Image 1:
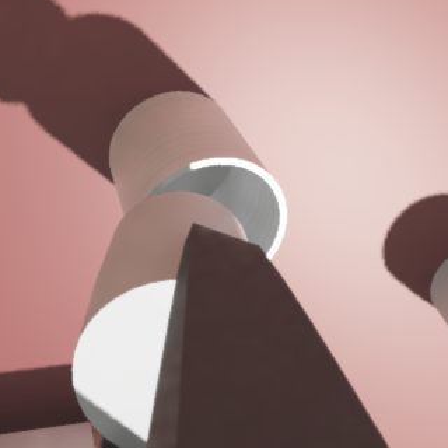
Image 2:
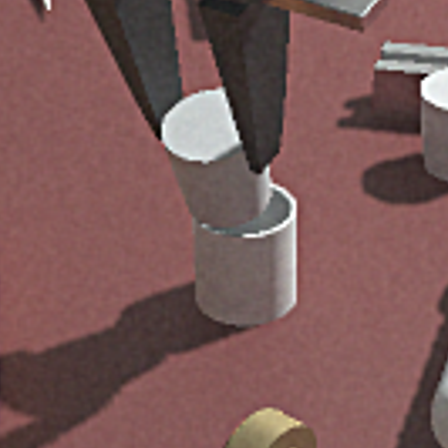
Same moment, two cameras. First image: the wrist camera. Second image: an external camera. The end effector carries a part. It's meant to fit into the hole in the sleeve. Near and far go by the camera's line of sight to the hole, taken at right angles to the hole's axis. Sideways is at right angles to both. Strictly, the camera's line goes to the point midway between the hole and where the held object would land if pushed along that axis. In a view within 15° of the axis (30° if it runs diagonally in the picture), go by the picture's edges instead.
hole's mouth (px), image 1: (211, 229)
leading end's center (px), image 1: (179, 253)
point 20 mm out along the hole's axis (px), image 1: (242, 292)
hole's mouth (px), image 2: (244, 208)
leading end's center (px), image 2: (228, 197)
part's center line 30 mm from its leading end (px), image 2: (214, 128)
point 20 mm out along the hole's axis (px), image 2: (243, 155)
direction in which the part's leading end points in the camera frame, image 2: [0.15, 0.64, 0.75]
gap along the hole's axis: 10 mm
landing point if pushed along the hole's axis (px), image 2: (229, 223)
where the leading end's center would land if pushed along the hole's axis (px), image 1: (167, 224)

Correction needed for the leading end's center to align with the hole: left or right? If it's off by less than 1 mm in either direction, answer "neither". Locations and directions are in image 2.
right

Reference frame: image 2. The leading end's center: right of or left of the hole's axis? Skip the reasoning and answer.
left

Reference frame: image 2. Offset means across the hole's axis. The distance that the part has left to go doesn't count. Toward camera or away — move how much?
9 mm away from the camera.

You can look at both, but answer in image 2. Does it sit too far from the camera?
No.

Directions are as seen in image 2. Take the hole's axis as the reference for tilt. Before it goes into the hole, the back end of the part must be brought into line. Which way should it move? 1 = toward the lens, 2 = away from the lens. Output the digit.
2

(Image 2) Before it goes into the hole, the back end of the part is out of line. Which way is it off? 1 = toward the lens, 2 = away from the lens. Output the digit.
1

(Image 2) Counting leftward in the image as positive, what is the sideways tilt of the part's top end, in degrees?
7°

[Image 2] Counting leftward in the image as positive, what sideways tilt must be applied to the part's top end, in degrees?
-7°

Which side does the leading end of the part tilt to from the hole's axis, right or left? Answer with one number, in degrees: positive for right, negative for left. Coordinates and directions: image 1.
11

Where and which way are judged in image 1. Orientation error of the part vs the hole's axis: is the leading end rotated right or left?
right
